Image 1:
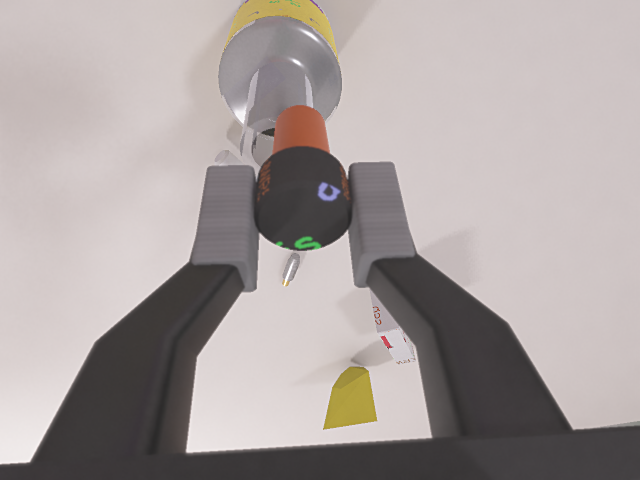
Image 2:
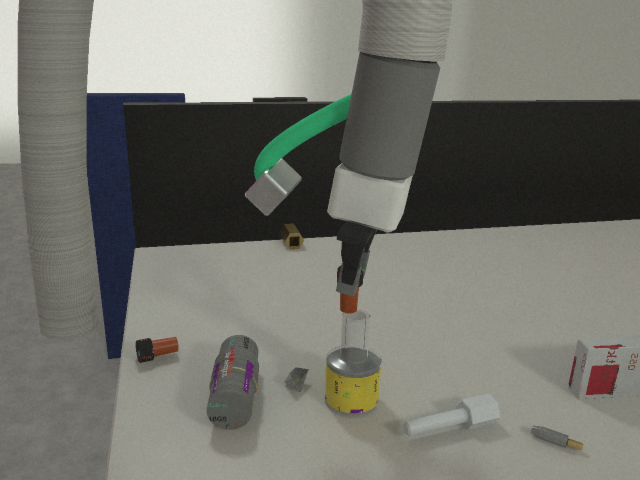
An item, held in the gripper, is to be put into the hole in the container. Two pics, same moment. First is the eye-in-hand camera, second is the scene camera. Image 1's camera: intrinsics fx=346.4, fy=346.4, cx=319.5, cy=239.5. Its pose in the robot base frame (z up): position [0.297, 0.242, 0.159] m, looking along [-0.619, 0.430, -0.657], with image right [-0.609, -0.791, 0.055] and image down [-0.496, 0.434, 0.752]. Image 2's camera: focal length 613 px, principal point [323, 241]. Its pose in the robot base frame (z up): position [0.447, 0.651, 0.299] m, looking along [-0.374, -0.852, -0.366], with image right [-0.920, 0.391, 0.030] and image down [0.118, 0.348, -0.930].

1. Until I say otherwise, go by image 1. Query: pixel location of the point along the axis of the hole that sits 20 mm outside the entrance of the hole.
[276, 200]
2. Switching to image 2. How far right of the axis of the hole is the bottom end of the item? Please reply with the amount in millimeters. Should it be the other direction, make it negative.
-6.2
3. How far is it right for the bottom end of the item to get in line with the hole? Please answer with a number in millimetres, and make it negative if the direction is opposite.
6.2
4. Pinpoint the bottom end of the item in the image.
[348, 309]
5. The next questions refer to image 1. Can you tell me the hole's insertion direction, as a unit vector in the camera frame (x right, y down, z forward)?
[-0.05, -0.75, 0.66]
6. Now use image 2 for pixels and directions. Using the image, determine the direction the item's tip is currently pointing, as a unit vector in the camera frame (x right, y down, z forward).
[-0.03, 0.93, 0.37]
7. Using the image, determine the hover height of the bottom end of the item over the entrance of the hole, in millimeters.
0.6 mm
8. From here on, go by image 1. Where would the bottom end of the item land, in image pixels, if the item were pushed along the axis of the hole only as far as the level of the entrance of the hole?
[300, 127]
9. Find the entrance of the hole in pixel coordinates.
[278, 152]
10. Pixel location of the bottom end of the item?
[300, 128]
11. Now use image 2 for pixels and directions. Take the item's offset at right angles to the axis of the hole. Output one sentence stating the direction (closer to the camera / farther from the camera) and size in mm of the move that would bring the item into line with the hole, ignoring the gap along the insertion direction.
Move it 7.7 mm closer to the camera.
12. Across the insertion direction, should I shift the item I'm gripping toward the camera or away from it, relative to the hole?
I should shift it toward the camera.
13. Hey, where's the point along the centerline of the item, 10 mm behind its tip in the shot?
[349, 297]
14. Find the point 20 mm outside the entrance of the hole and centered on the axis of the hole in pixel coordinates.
[357, 291]
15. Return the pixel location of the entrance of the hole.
[356, 315]
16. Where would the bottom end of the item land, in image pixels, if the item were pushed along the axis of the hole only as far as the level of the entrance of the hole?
[348, 310]
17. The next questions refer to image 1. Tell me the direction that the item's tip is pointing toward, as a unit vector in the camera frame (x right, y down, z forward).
[-0.05, -0.75, 0.66]
